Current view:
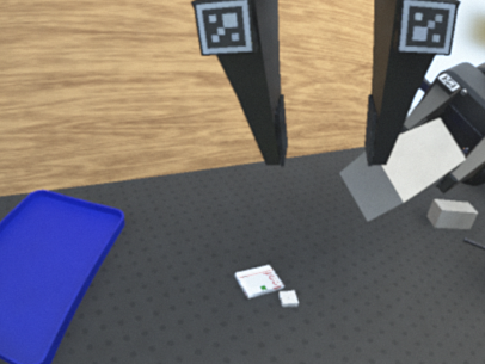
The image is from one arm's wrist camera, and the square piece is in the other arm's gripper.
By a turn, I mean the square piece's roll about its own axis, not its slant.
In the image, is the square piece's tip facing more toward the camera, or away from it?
Toward
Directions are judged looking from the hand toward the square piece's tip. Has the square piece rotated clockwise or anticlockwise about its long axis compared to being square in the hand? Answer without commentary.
Anticlockwise
